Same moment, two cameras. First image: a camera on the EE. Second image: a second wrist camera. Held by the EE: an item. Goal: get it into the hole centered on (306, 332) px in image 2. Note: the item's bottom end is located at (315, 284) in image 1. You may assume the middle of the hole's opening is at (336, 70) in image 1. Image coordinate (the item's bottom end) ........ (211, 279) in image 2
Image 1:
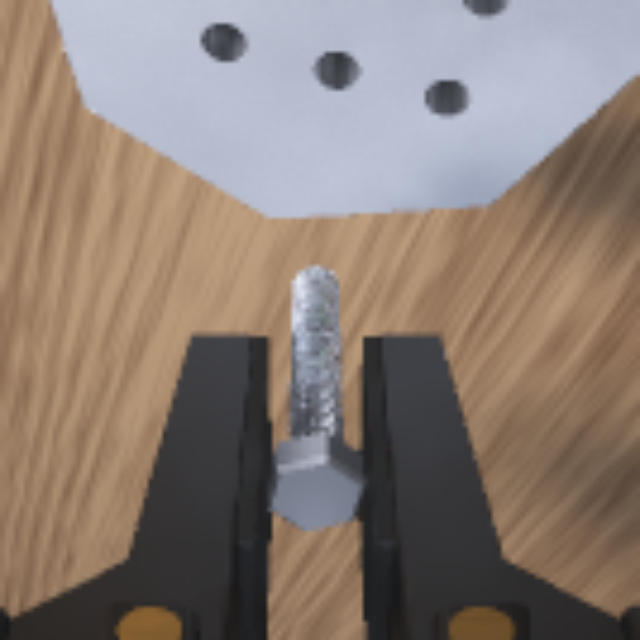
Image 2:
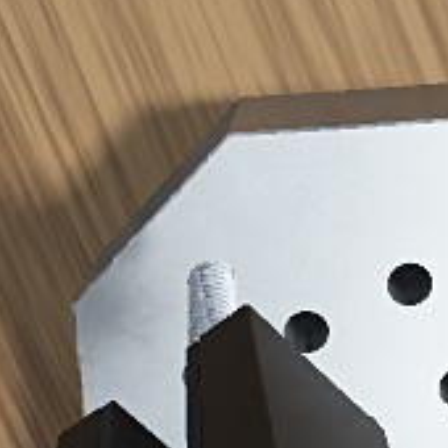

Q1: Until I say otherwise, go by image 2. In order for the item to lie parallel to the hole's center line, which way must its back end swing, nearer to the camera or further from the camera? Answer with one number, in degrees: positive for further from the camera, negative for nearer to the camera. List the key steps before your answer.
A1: If it were straight, the item would be seen about 18° from end-on
It's seen about 33° from end-on
Its back end leans 33 - 18 = 15° further from the camera, so its leading end points nearer to the camera
Answer: -15

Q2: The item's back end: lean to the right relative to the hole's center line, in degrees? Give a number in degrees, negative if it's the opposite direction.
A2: 7

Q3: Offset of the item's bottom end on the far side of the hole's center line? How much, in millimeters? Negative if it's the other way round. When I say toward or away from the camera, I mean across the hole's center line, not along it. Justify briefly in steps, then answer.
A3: Image 2: leading end at (211, 279), hole at (306, 332)
Image 1: leading end at (315, 284), hole at (336, 70)
Let g be the gap along the axis, d the offset away from image 2's camera, and s the offset to the right in image 2
s ≈ -13.1 mm
In image 2 it looks -6.0 mm out along the axis: 0.33 g + 0.94 d + 0.09 s = -6.0
In image 1 it looks 28.2 mm out along the axis: 0.57 g - 0.62 d - 0.54 s = 28.2
Solving: g = 22.8 mm, d = -13.1 mm
Answer: -13.1
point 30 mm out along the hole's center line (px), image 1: (315, 217)
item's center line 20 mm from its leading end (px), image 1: (315, 370)
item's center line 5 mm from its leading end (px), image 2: (212, 302)
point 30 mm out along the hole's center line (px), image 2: (302, 414)
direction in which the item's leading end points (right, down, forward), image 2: [0.01, -0.29, 0.96]
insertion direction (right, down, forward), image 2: [0.11, -0.03, 0.99]
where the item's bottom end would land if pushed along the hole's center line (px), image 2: (224, 230)
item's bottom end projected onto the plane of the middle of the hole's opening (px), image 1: (330, 174)

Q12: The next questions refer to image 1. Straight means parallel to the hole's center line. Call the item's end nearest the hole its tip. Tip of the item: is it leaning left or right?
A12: Left.

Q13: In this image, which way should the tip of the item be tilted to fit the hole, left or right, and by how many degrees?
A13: Right, 4 degrees
